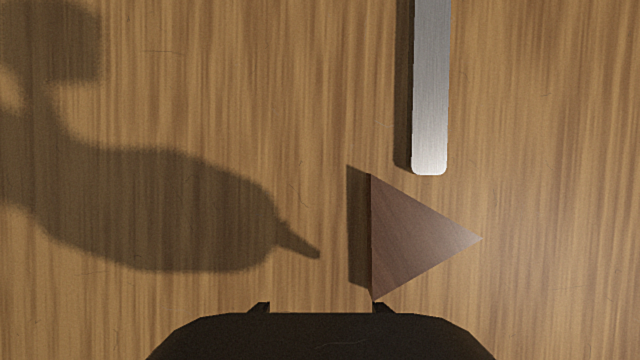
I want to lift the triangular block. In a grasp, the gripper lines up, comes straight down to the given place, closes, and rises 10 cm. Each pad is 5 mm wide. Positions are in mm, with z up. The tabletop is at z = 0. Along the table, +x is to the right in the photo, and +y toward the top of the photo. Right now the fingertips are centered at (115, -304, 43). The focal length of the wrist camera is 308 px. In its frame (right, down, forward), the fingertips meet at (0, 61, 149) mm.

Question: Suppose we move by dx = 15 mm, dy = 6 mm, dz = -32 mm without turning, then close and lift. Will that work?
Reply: No.
